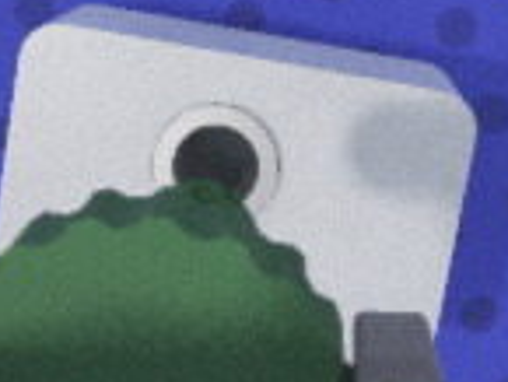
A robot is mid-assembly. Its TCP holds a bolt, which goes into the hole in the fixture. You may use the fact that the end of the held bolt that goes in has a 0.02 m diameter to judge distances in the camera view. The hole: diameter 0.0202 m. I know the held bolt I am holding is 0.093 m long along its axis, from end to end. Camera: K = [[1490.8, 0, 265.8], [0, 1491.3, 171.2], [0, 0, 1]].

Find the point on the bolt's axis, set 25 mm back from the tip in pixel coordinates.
[185, 271]
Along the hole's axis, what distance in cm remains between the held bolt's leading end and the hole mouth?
Unclear when looking along the axis: probably 6.50 to 10.00 cm. A side view would help.
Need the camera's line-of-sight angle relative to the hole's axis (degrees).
11
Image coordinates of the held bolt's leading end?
[197, 233]
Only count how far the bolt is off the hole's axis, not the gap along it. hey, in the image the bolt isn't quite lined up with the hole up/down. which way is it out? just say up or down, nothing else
up
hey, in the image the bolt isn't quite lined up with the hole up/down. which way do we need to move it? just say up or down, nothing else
down
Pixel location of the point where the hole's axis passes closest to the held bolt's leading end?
[183, 266]
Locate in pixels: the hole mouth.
[215, 167]
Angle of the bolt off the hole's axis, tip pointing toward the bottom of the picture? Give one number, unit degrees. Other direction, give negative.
0
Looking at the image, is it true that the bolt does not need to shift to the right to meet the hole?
Yes
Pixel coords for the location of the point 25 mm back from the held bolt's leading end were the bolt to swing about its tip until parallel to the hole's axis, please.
[185, 271]
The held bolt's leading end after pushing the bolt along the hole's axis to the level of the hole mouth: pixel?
[226, 142]
